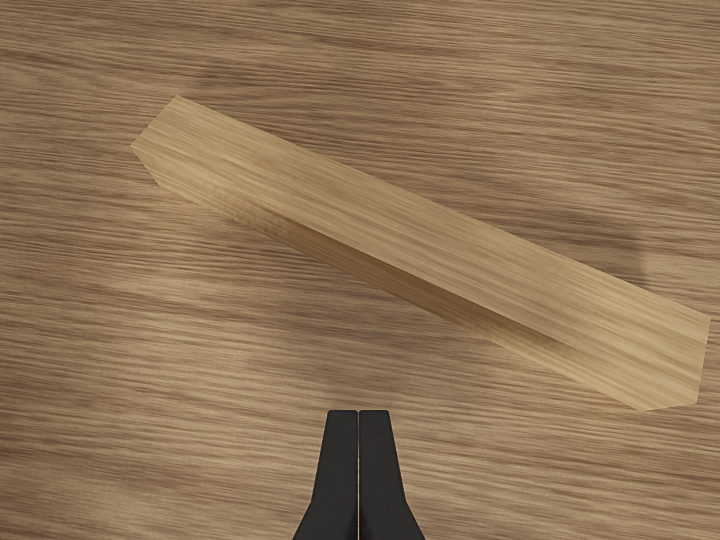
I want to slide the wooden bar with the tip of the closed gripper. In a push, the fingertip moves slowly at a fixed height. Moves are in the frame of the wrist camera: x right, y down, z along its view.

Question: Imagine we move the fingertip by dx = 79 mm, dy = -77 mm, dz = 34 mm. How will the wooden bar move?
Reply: It slides, and turns counterclockwise by about 35° (seen from above).
